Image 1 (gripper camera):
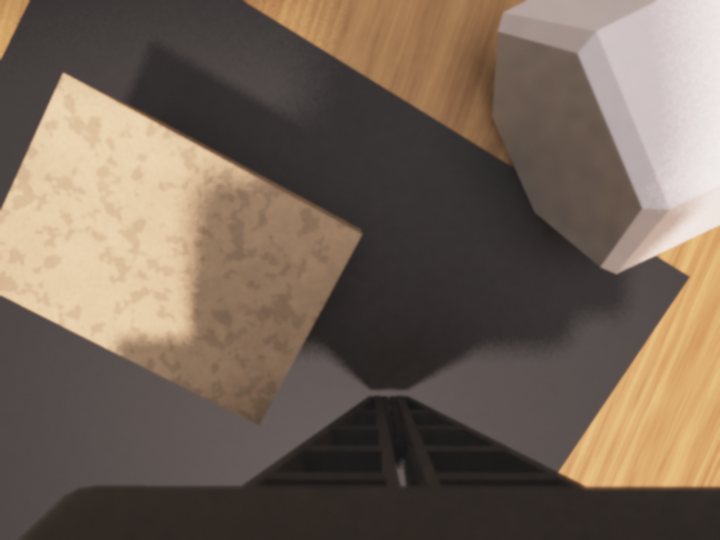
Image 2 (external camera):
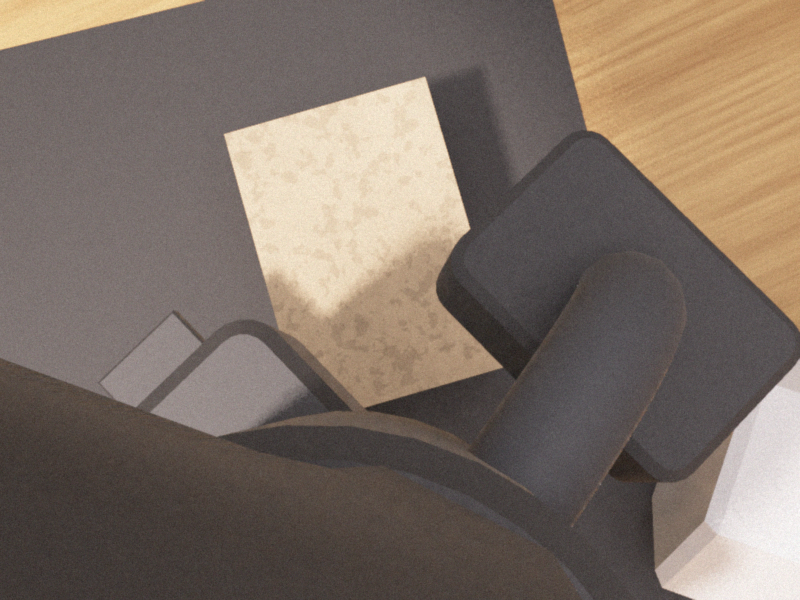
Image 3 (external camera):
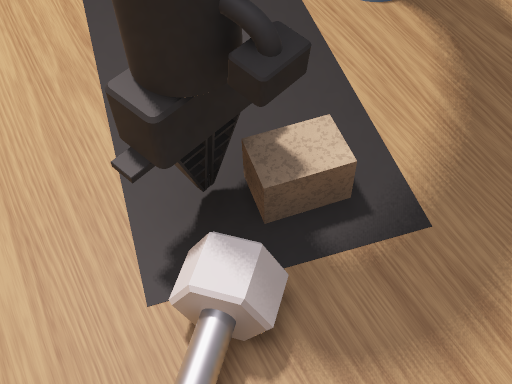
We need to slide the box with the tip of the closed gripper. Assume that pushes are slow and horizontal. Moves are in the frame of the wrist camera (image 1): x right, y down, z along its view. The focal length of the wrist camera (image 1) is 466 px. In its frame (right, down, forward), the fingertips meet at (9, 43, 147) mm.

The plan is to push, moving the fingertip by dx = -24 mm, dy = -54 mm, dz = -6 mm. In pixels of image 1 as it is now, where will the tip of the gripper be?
(309, 234)

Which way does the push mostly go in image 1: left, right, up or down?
up

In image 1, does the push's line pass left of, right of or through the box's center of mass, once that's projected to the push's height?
Right of it

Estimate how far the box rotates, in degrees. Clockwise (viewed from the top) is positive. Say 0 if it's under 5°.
-27

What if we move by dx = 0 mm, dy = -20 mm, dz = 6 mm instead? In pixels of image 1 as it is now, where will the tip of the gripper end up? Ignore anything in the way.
(387, 338)
